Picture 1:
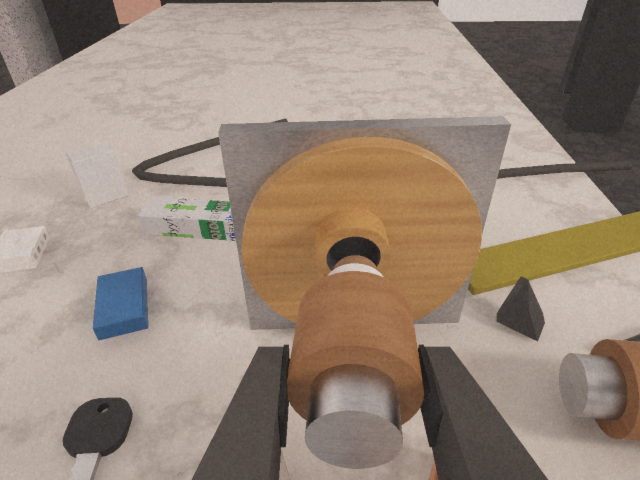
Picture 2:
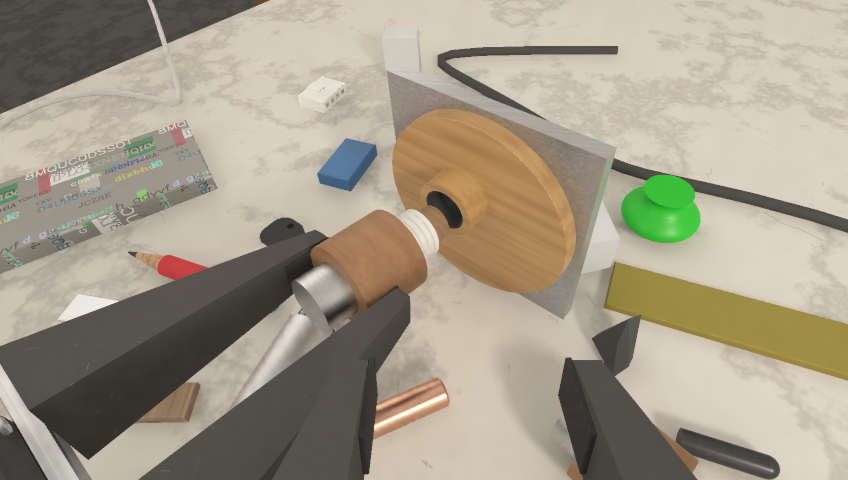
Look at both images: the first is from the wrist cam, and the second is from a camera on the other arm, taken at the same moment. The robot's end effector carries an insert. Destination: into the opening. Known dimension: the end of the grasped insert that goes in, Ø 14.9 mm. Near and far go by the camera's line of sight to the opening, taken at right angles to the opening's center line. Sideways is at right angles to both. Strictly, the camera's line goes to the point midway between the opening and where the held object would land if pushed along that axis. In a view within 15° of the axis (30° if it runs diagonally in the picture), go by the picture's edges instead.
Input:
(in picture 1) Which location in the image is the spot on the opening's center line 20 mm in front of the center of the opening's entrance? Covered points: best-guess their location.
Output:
(359, 300)

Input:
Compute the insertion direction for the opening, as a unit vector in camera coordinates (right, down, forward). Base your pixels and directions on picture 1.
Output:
[-0.03, -0.61, 0.79]

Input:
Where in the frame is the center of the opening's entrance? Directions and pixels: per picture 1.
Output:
(353, 258)

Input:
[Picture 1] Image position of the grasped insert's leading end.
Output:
(355, 272)

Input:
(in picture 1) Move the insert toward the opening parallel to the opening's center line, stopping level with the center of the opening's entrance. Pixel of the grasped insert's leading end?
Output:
(353, 262)

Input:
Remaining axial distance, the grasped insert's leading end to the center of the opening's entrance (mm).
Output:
5.3 mm

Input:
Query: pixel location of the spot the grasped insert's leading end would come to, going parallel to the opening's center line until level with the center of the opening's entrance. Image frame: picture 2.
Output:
(444, 213)

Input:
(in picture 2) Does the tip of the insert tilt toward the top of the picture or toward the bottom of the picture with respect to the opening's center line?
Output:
Down

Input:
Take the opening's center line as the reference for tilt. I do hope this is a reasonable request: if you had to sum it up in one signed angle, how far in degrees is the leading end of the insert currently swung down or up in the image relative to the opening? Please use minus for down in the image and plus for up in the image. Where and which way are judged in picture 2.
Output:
-8°

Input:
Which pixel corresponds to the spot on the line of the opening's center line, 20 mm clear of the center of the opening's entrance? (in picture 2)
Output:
(411, 240)

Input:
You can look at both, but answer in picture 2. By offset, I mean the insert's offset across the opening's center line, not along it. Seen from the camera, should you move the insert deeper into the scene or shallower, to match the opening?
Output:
Shallower

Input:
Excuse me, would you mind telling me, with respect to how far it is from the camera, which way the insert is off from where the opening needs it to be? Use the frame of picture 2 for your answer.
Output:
Too far from the camera

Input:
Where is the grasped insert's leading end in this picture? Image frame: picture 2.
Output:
(436, 221)

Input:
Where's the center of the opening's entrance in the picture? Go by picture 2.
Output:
(444, 210)

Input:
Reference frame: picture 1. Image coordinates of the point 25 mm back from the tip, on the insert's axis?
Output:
(354, 326)
